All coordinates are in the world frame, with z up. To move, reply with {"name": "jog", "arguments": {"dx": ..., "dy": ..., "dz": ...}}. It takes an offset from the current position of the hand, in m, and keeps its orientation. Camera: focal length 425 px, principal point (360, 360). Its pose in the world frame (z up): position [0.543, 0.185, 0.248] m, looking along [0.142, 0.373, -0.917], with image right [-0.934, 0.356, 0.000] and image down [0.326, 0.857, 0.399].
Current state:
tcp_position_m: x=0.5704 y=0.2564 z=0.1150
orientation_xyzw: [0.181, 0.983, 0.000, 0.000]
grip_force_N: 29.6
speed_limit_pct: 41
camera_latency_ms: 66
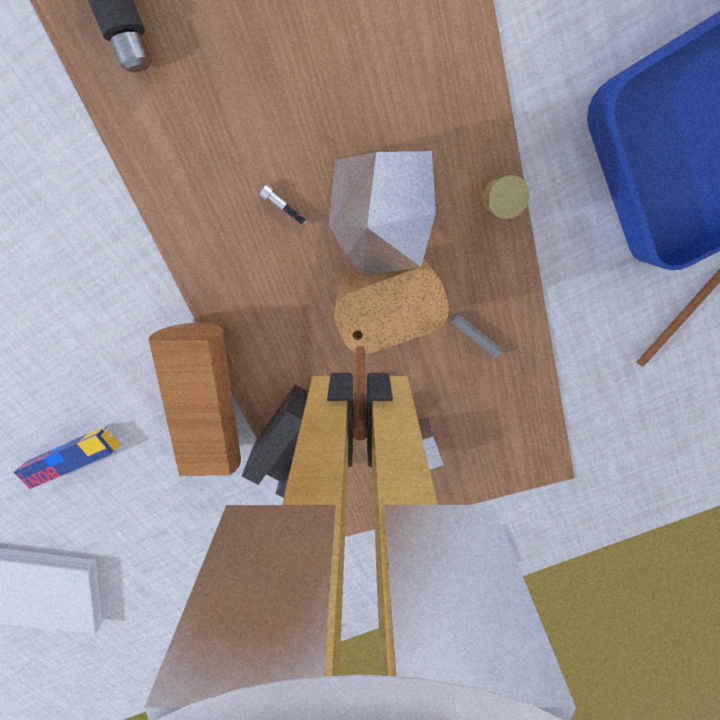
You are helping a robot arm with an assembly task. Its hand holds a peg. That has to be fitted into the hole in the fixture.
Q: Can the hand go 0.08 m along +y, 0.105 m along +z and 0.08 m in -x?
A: {"name": "jog", "arguments": {"dx": -0.0800, "dy": 0.0800, "dz": 0.1050}}
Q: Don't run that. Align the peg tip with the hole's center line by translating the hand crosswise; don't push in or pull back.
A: {"name": "jog", "arguments": {"dx": 0.0006, "dy": -0.0022, "dz": 0.0000}}
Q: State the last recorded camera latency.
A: 66 ms
